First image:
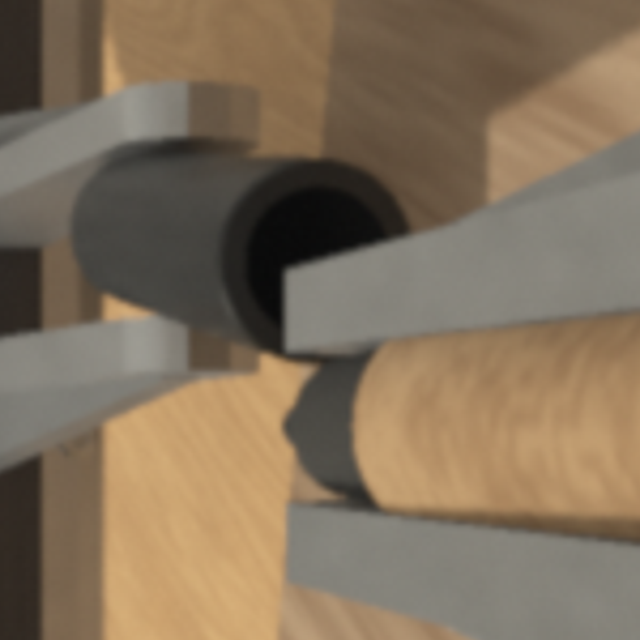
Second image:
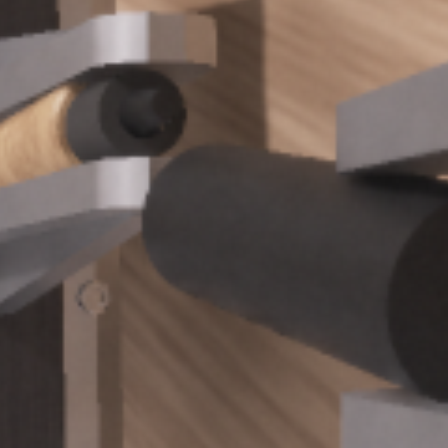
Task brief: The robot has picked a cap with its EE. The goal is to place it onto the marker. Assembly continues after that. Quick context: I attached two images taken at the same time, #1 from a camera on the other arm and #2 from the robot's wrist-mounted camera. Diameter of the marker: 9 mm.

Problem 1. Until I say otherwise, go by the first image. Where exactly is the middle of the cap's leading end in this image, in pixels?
[318, 262]
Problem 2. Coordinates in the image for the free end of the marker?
[303, 426]
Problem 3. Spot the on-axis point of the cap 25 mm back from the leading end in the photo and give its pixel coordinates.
[219, 243]
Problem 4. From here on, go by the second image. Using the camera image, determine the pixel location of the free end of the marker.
[166, 103]
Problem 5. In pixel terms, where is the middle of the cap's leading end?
[215, 221]
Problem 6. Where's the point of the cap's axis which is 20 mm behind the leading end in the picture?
[301, 246]
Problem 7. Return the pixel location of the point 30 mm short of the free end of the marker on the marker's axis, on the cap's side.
[268, 61]
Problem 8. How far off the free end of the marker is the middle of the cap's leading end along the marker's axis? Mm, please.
5.0 mm
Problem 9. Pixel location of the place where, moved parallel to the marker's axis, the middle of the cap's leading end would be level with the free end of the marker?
[200, 223]
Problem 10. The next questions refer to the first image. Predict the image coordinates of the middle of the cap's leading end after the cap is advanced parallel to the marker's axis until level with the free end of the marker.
[346, 256]
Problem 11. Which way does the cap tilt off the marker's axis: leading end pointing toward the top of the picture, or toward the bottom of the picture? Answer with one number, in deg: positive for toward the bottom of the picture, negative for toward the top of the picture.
+7
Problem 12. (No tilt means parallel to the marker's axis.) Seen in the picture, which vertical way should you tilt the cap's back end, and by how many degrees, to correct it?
Down, 7°
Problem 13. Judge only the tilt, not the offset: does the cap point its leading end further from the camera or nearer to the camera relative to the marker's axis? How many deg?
4° nearer
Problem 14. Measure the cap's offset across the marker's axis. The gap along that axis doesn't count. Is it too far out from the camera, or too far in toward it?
Too far out from the camera, 3.9 mm.
